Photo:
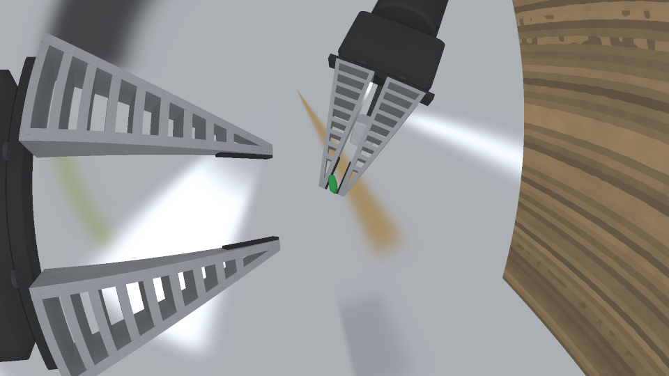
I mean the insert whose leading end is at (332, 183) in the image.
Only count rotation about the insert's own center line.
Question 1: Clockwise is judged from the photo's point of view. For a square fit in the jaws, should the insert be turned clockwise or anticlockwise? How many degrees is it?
clockwise, 30°
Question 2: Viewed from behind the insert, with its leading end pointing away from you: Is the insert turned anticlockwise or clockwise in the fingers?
clockwise
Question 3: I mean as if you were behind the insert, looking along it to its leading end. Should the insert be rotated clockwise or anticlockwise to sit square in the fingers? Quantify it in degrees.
anticlockwise, 30°
